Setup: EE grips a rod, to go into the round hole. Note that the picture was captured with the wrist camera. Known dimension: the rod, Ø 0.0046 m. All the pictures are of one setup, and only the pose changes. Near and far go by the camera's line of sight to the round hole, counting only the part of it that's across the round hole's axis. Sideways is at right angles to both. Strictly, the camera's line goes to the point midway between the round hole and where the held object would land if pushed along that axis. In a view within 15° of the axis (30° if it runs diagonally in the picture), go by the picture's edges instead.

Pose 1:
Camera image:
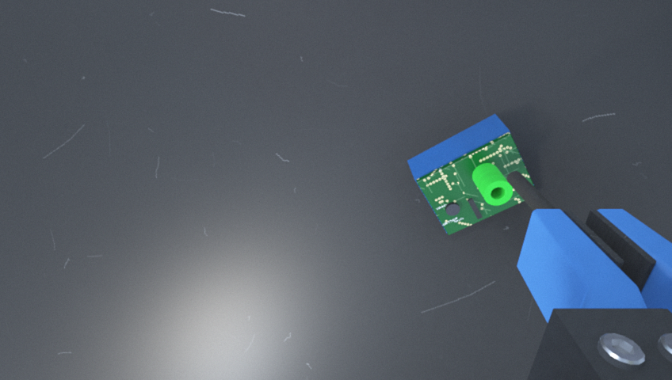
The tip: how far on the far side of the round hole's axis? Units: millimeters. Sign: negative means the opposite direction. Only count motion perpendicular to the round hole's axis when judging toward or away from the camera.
-9.0
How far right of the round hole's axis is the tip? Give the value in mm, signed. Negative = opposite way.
7.0
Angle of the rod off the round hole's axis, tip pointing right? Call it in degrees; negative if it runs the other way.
-2
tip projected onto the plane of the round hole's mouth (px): x=502, y=164

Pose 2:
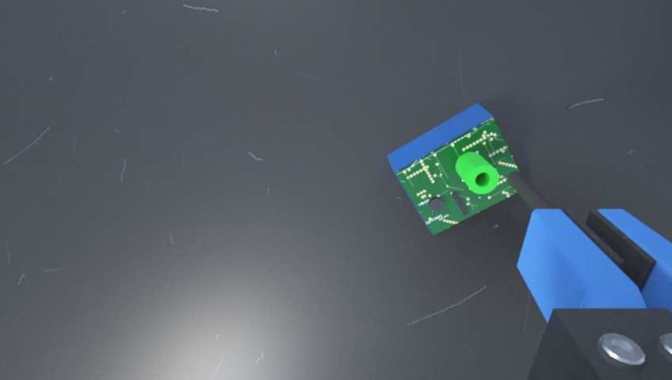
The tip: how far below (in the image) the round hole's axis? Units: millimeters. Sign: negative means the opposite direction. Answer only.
-1.7
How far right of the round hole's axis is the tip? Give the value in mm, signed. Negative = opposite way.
8.9
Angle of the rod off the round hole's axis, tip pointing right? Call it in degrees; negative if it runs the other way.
-2
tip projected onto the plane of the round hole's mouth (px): x=511, y=175

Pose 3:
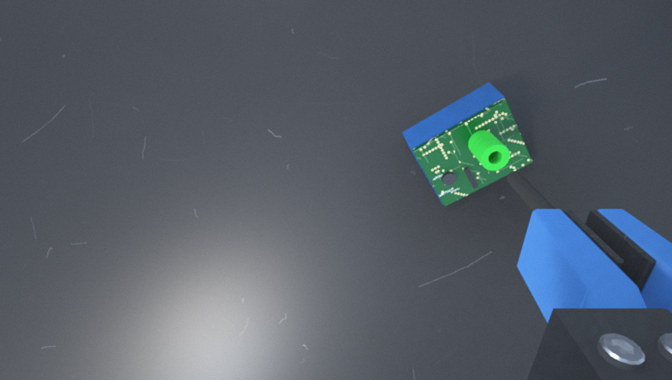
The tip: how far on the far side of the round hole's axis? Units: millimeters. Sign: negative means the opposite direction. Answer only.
0.0
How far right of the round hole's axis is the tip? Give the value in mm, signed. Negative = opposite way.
0.0
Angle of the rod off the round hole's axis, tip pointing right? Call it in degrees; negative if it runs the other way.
0
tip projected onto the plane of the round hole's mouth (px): x=495, y=157

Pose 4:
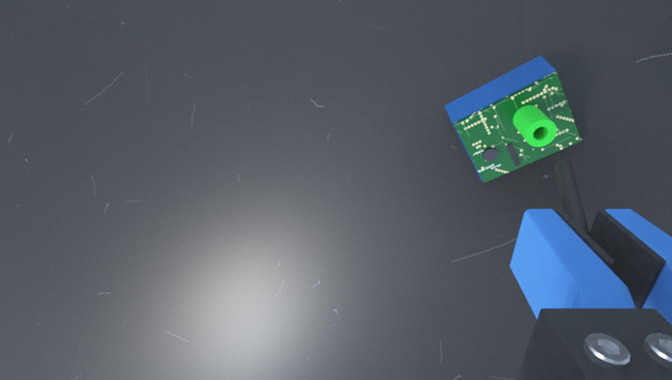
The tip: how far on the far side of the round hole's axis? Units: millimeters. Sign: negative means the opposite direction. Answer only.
2.5
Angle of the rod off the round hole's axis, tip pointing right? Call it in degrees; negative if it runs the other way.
14
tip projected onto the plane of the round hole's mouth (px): x=542, y=140

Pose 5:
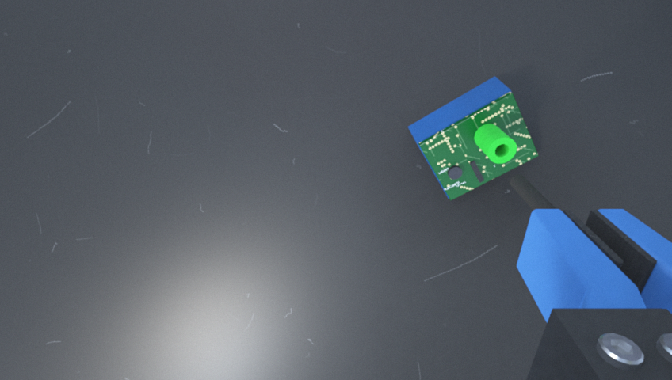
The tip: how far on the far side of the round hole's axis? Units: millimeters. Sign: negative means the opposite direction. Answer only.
1.3
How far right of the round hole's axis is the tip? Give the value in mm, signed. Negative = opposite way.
-3.3
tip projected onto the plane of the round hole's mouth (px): x=496, y=159

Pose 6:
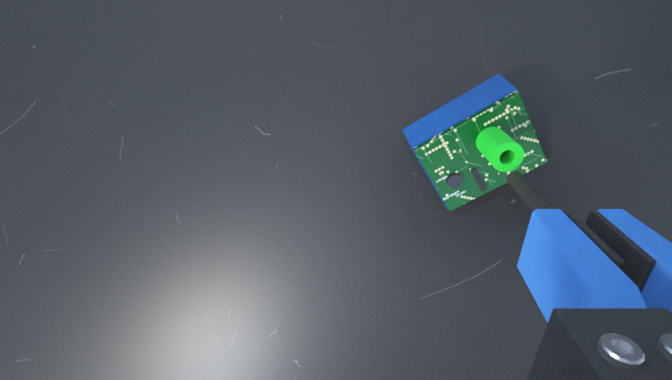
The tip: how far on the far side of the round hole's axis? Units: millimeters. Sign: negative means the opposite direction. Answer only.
6.0
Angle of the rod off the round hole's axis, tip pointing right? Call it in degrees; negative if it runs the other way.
0
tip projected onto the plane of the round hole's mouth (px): x=511, y=175

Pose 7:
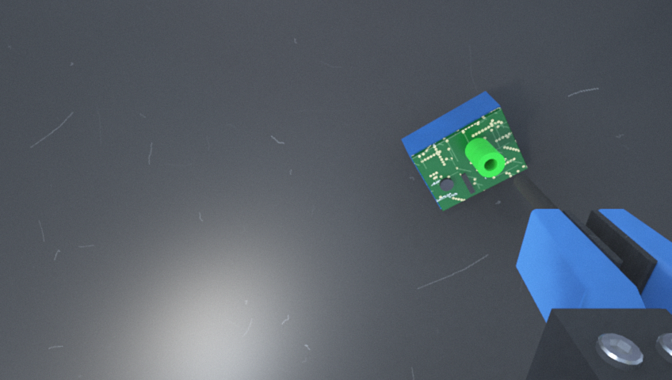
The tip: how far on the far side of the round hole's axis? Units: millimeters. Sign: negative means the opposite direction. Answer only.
-0.9
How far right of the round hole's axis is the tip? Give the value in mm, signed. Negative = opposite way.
3.7
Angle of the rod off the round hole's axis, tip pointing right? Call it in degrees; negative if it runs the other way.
1
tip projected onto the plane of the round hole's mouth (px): x=498, y=156

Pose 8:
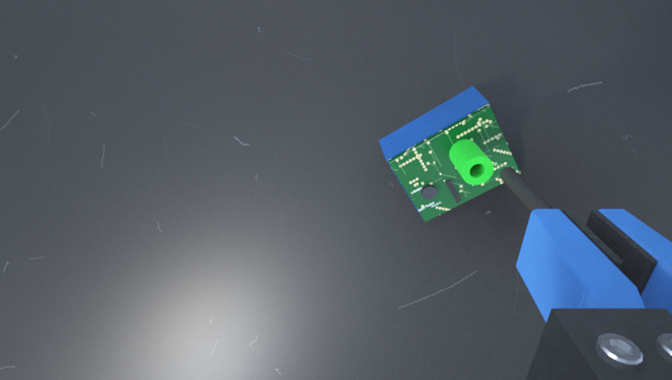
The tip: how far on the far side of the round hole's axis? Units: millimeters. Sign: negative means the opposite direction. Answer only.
6.4
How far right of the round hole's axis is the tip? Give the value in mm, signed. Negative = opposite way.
6.2
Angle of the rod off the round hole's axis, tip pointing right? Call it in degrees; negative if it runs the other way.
-1
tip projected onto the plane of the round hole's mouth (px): x=505, y=171
